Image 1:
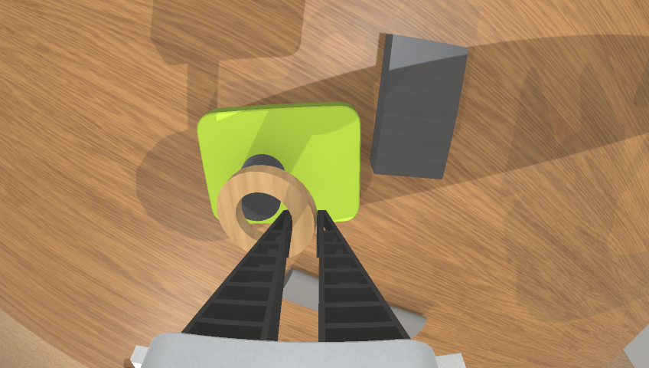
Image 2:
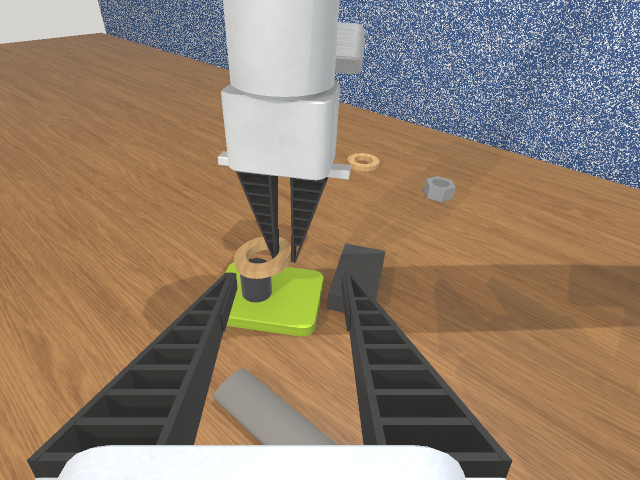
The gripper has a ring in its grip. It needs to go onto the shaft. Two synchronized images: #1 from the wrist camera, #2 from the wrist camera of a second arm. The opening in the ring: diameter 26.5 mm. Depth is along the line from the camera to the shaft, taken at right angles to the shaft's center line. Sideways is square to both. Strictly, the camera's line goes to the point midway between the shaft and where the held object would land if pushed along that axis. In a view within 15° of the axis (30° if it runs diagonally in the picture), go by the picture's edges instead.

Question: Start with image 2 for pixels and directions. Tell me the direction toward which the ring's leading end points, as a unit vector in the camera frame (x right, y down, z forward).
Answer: [0.16, 0.80, 0.58]
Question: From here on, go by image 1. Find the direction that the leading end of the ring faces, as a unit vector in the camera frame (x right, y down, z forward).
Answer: [0.18, -0.46, 0.87]
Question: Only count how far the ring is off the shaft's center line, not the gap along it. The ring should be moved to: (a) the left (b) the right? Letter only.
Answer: a
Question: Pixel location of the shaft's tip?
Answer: (254, 198)
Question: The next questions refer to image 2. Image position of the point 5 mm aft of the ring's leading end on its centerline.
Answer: (262, 254)
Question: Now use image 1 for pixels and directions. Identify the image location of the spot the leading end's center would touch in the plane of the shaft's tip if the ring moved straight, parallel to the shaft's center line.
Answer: (271, 199)
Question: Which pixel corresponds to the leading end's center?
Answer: (268, 210)
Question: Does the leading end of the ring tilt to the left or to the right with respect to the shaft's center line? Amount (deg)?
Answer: Right, 9 degrees
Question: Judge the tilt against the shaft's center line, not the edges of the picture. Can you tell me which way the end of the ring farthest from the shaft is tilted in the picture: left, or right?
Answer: Left
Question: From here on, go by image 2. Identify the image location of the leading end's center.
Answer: (264, 259)
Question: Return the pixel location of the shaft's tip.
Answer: (255, 268)
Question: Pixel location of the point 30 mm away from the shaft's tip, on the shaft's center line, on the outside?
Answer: (253, 238)
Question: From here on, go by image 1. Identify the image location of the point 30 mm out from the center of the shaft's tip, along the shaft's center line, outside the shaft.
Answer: (241, 234)
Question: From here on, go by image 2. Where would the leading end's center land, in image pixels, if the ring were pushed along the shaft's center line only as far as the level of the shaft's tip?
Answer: (264, 269)
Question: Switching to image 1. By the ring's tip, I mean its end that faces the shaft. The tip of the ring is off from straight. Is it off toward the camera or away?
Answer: toward
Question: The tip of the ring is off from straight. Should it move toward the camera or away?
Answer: away
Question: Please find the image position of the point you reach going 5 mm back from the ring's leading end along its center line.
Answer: (264, 216)
